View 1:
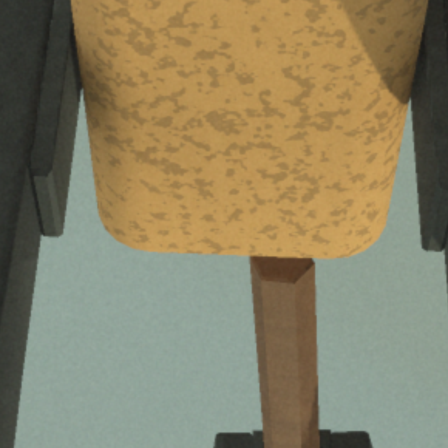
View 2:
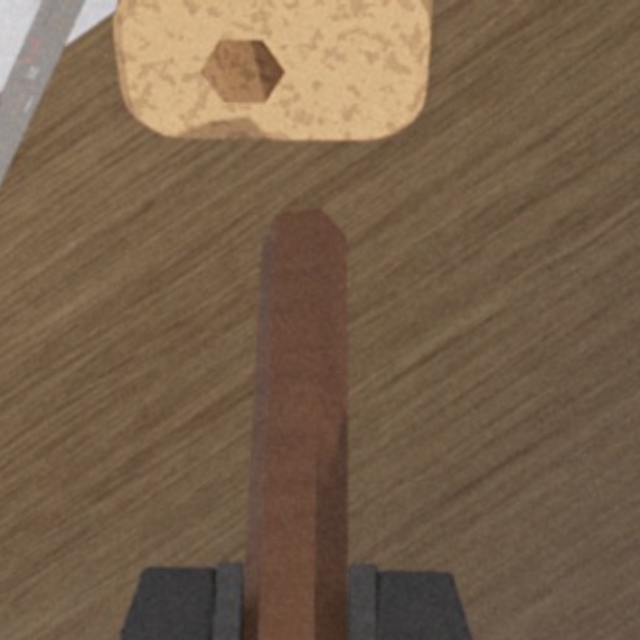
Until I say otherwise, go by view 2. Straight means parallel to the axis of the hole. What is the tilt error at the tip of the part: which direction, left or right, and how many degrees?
Left, 3°
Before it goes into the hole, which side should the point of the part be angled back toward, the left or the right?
It should be angled back toward the right.
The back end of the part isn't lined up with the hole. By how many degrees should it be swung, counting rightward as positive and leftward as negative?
-3°
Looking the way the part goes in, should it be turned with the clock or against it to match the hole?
With it
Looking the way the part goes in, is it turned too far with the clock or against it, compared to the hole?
Against it
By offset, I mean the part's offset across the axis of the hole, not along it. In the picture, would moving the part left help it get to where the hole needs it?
Yes
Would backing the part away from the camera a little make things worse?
Yes
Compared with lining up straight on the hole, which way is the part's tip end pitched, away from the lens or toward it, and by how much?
Away from the lens, 9°
